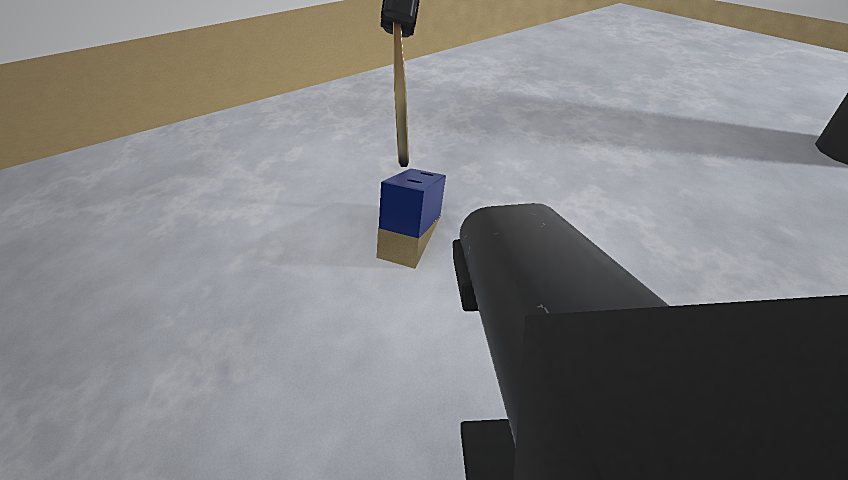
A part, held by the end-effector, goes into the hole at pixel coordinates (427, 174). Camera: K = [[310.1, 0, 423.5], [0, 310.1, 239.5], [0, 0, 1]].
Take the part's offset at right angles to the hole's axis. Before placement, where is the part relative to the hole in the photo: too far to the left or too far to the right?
It's too far to the left.
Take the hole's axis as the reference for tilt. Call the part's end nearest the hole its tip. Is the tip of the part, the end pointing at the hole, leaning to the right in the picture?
Yes
